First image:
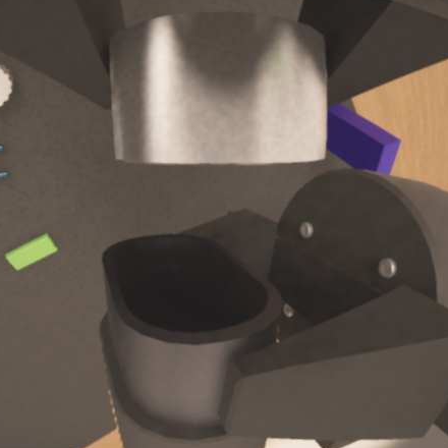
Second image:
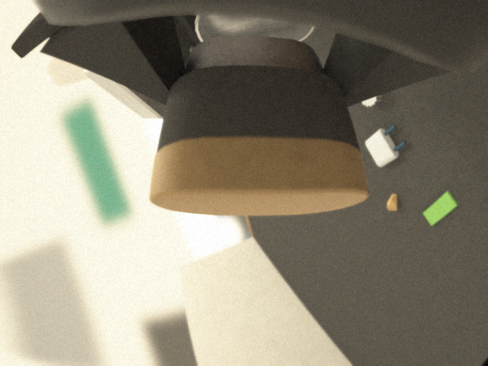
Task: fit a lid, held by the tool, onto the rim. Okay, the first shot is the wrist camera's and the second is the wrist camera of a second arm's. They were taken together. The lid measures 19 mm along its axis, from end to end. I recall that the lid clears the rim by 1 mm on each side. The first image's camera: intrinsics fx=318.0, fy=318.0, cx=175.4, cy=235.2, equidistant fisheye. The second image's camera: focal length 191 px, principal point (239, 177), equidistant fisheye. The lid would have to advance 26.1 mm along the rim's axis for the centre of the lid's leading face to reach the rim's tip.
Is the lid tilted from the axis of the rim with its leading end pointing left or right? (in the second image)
Right

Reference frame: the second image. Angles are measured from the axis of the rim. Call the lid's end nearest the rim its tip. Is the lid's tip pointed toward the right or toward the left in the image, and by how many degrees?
Toward the right, 2°

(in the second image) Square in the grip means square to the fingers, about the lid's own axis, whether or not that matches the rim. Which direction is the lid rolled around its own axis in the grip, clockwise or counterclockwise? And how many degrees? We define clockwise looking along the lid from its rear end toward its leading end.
0 degrees

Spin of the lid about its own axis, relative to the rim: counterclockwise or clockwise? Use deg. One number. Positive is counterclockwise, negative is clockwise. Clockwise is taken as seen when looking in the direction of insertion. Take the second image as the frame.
-20

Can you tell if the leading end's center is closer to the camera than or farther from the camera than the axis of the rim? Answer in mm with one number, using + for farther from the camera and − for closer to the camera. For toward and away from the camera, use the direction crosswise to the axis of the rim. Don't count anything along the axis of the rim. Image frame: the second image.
-8.3

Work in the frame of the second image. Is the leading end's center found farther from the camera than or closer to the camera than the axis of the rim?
Closer

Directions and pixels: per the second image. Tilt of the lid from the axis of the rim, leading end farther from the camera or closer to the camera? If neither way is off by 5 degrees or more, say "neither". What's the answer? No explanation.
neither

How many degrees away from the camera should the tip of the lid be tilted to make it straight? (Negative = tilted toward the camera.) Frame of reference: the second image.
2°
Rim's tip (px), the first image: (179, 270)
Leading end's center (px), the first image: (214, 146)
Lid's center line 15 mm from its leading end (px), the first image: (212, 75)
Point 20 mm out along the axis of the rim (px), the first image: (178, 177)
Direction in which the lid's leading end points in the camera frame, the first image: [0.04, 0.93, 0.35]
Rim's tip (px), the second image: (254, 68)
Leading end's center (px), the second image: (256, 22)
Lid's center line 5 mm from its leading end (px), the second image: (255, 18)
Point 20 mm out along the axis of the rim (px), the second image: (252, 42)
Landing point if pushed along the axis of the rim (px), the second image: (260, 51)
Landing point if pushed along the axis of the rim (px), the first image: (212, 262)

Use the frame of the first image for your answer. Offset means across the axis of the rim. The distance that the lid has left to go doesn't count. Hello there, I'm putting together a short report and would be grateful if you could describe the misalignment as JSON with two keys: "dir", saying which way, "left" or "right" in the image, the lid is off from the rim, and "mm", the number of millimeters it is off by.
{"dir": "right", "mm": 7.3}

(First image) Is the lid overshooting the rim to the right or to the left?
right
